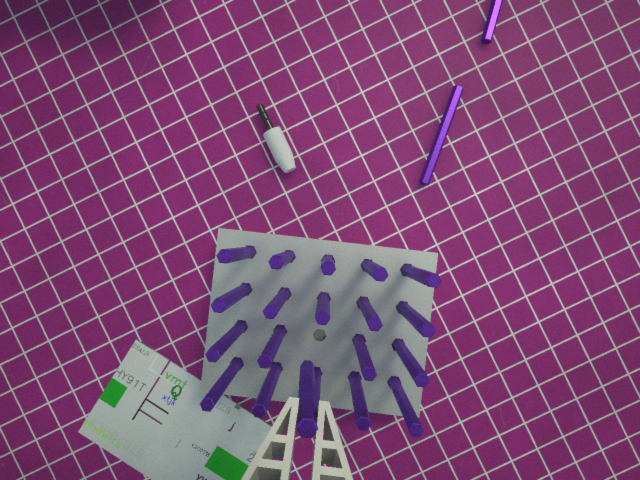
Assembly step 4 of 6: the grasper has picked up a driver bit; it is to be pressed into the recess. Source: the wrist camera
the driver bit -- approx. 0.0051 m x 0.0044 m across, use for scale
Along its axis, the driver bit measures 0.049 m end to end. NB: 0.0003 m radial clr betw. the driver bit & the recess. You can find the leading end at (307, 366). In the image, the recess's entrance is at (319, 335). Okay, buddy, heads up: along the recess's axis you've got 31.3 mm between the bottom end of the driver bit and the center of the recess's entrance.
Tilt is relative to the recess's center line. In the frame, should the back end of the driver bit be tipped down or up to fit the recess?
down

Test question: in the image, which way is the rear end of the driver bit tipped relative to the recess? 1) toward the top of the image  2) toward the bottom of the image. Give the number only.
1

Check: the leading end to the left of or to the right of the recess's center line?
Left

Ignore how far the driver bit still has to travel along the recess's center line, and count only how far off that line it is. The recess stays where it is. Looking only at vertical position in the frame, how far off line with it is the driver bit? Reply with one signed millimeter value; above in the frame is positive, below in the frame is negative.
-3 mm

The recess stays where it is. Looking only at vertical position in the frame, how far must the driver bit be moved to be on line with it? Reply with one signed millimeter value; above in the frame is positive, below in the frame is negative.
+3 mm

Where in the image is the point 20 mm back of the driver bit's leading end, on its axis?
(307, 385)

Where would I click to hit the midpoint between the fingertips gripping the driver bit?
(308, 405)

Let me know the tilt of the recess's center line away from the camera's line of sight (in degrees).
14

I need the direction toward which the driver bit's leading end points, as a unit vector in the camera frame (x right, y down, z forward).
[-0.03, 0.02, 1.00]

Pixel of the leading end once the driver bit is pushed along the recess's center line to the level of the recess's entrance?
(311, 343)
